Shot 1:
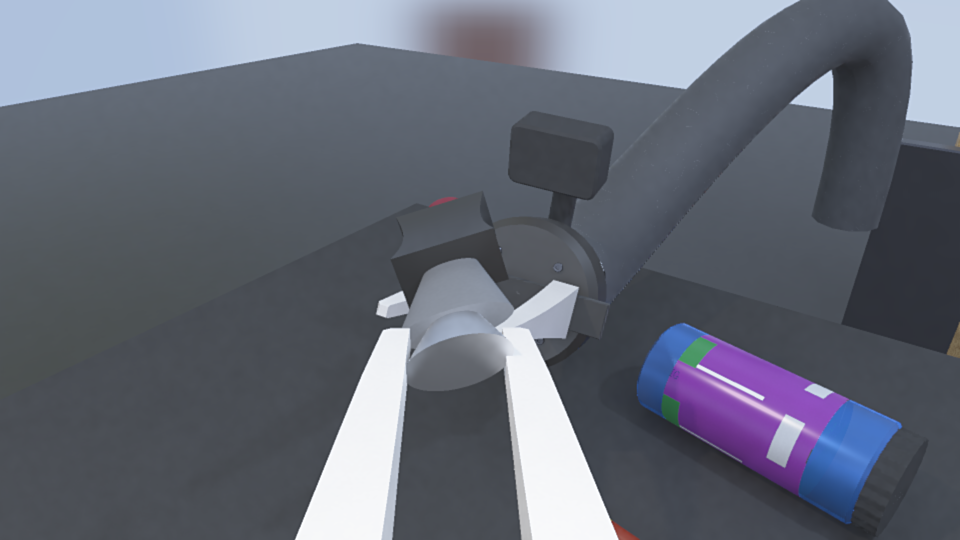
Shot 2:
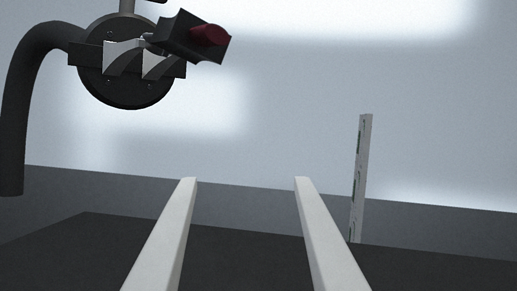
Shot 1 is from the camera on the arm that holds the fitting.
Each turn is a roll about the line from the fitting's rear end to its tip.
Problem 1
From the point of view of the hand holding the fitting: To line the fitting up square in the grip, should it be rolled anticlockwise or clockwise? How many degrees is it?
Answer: 17° clockwise

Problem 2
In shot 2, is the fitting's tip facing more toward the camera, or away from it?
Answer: toward

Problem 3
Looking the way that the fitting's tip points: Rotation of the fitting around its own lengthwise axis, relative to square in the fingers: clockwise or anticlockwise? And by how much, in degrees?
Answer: 17° anticlockwise

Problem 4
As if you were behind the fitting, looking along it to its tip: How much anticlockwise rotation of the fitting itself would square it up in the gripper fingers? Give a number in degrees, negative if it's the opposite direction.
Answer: -17

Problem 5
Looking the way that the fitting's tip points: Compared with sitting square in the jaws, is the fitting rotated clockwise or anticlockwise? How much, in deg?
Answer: 17° anticlockwise
